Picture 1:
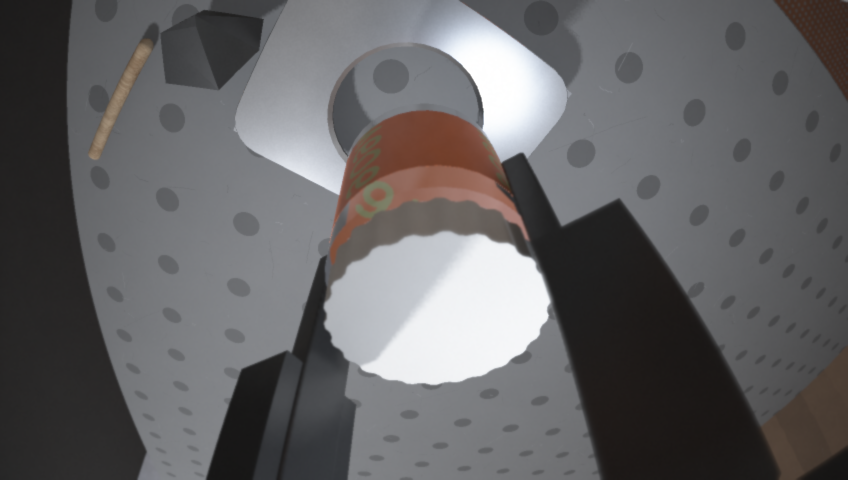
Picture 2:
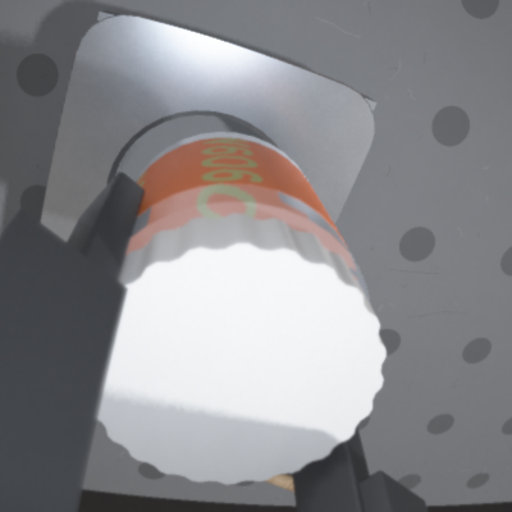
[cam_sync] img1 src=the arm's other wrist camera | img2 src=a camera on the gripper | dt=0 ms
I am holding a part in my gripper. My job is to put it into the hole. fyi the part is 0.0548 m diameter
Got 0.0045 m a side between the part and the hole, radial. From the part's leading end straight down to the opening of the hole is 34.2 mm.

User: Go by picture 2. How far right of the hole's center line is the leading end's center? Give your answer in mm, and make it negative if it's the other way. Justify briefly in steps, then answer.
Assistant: Leading end at (221, 224), hole at (200, 205)
Gap along the axis ≈ 34.2 mm
Pushed straight in, it lands at (221, 183)
Its miss has a component of 19.3 px right
Scale that way ≈ 2.89 px/mm
Offset = 19.3 / 2.89 = 6.7 mm
Final answer: 6.7
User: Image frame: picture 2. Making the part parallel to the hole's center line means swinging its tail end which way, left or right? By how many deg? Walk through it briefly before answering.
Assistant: Leading end at (221, 224)
50 mm back along its center line: (229, 319)
If it were straight, that would be at (221, 327)
The difference has a component of 7.2 px right
At about 4.95 px/mm, that's 7.2 / 4.95 = 1.5 mm
Its tail end leans asin(1.5 / 50) = 2° that way, so its leading end points left
Final answer: 2° left
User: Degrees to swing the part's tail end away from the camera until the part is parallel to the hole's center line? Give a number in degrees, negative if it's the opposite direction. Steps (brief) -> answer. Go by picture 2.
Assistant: If it were straight, the part would be seen about 24° from end-on
It's seen about 22° from end-on
Its tail end leans 24 - 22 = 2° closer to the camera, so its leading end points farther from the camera
Final answer: 2
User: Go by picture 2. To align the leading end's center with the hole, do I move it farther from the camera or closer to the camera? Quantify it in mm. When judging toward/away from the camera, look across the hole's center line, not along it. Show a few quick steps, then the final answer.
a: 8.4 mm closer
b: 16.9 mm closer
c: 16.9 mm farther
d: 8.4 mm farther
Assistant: Picture 2: leading end at (221, 224), hole at (200, 205)
Picture 1: leading end at (421, 173), hole at (405, 120)
Let g be the gap along the axis, d the offset away from picture 2's camera, and s the offset to the right in picture 2
s ≈ 6.7 mm
In picture 2 it looks 5.0 mm out along the axis: 0.38 g + 0.92 d - 0.04 s = 5.0
In picture 1 it looks 19.1 mm out along the axis: 0.32 g - 0.25 d + 0.91 s = 19.1
Solving: g = 34.1 mm, d = -8.4 mm
Final answer: d
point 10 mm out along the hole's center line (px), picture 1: (405, 127)
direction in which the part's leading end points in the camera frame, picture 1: [-0.06, -0.61, 0.79]
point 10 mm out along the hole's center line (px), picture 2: (199, 216)
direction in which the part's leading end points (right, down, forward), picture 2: [-0.03, -0.52, 0.85]
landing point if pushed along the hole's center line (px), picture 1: (419, 138)
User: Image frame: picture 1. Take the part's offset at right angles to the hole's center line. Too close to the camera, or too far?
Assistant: Too far.
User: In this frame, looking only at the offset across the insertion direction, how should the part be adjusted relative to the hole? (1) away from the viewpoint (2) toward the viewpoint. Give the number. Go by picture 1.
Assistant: 2
